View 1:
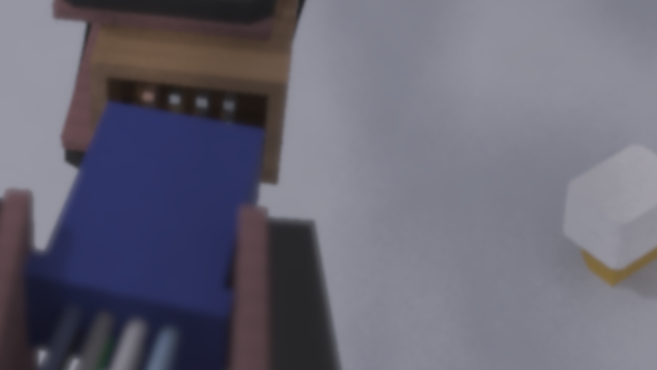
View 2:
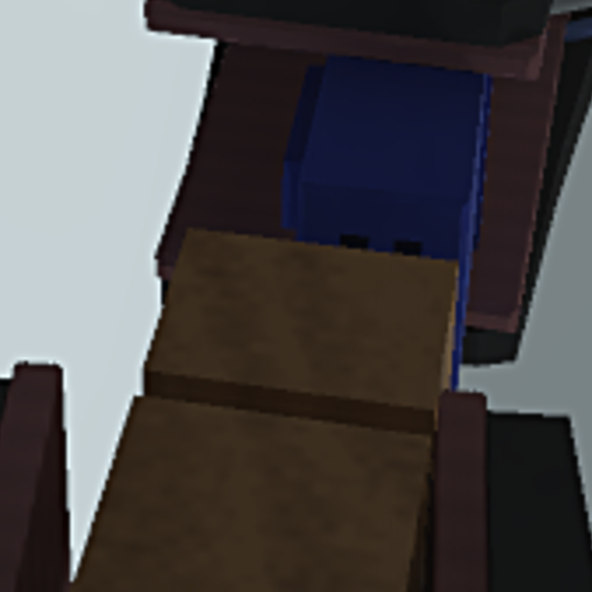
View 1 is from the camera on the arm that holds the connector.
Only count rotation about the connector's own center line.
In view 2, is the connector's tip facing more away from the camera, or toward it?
Toward
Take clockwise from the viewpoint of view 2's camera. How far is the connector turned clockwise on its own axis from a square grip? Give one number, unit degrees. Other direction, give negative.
0
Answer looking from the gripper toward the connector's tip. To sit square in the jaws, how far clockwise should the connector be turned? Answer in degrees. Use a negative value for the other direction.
0
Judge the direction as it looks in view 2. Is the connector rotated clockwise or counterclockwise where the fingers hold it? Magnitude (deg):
0°
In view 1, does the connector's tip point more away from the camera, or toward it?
Away
